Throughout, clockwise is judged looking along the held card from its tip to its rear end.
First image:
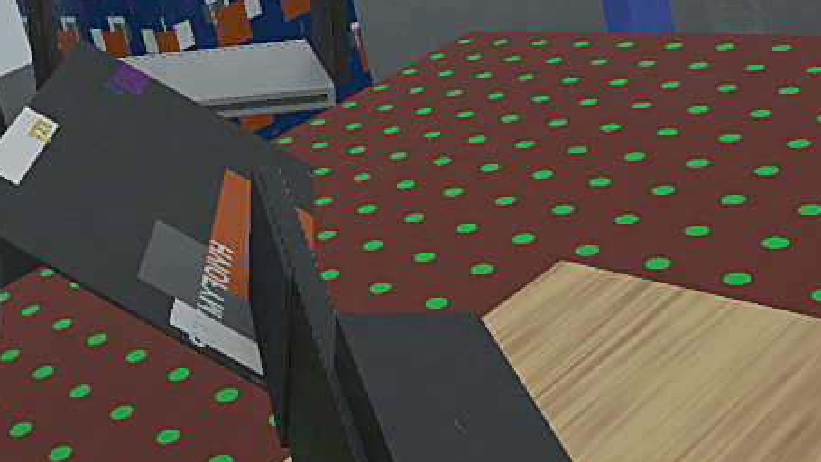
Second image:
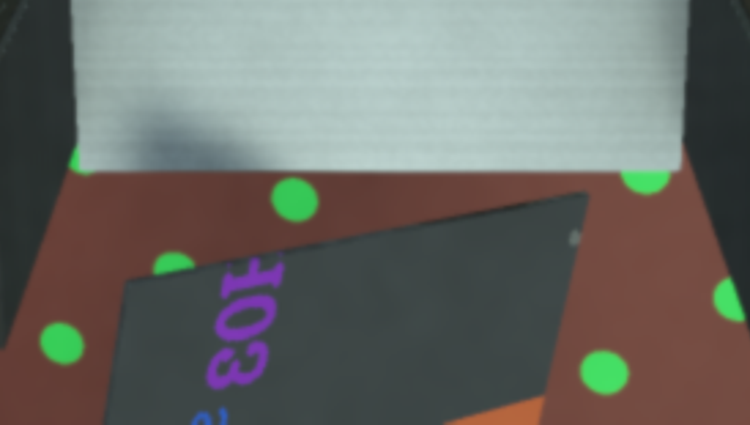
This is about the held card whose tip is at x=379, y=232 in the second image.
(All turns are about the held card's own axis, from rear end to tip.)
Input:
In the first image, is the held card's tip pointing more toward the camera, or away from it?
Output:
away
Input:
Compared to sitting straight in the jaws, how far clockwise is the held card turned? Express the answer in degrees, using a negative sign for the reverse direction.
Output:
-28
